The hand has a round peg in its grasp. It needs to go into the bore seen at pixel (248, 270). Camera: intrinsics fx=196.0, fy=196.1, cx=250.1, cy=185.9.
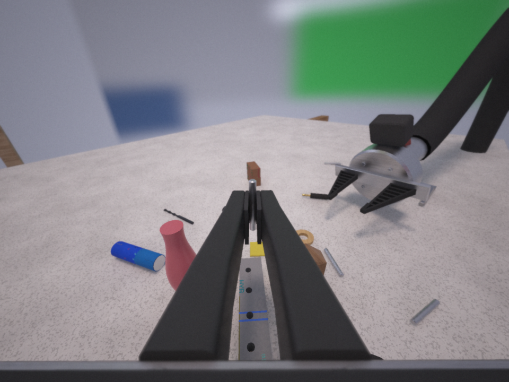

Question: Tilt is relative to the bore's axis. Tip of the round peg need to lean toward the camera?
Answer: No

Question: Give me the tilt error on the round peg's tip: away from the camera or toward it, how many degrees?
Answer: Toward the camera, 4°

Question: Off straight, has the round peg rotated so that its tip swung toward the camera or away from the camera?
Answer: Toward the camera

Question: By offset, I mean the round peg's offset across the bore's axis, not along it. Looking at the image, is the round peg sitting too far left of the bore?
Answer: No

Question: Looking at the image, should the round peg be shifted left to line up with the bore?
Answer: Yes

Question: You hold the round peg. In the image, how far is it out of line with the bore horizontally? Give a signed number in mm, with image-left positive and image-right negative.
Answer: -5.6 mm

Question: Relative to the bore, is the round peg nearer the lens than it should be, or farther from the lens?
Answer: Nearer
